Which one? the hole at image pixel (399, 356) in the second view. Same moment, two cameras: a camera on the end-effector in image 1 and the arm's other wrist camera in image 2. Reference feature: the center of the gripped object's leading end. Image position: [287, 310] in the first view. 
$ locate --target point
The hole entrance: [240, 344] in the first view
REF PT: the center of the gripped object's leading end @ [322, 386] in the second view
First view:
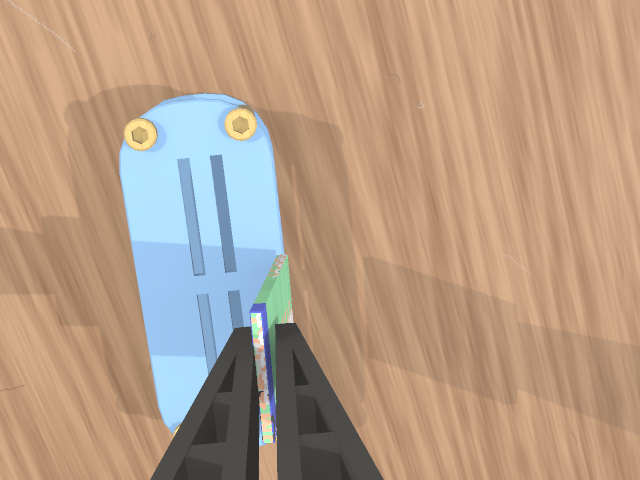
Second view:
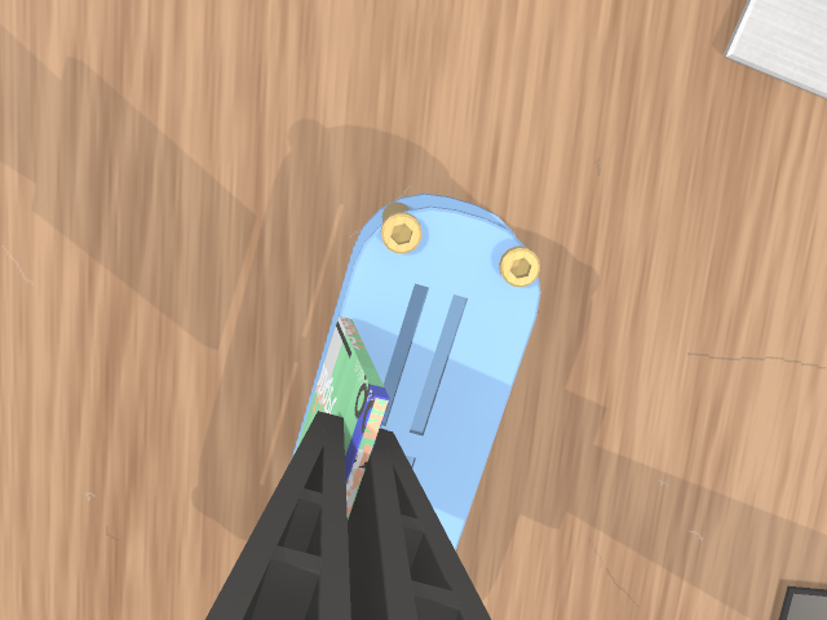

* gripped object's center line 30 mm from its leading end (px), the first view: [264, 374]
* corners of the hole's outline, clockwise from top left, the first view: [227, 291], [239, 289], [253, 396], [241, 397]
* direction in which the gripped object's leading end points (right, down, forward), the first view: [0.09, -0.27, 0.96]
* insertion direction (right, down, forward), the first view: [-0.06, -0.26, 0.96]
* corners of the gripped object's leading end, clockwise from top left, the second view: [338, 315], [351, 318], [307, 455], [294, 452]
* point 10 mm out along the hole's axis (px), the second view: [403, 377]
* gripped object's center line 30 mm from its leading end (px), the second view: [351, 474]
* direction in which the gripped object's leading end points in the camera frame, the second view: [-0.21, -0.31, 0.93]
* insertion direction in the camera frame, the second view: [-0.06, -0.27, 0.96]
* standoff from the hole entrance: 2.3 mm
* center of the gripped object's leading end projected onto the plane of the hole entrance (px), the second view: [323, 381]
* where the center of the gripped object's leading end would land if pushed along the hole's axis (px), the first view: [287, 306]

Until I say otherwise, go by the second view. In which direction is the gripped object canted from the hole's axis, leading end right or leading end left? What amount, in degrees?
left, 8 deg

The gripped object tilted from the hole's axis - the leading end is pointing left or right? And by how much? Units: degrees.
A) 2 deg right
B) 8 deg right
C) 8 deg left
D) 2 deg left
C

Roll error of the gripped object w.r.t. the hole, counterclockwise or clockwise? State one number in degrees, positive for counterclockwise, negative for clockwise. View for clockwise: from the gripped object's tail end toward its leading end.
-1

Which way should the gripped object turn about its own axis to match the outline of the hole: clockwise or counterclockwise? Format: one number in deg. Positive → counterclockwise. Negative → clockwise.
1

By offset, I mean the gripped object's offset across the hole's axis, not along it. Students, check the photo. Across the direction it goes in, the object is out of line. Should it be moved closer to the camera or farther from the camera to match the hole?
Closer

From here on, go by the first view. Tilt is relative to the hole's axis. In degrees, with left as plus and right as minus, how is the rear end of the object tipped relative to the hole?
+9°

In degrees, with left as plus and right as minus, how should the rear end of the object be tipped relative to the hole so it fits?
-9°

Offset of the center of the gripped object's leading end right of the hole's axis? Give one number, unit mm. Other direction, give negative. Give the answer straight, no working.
9.6
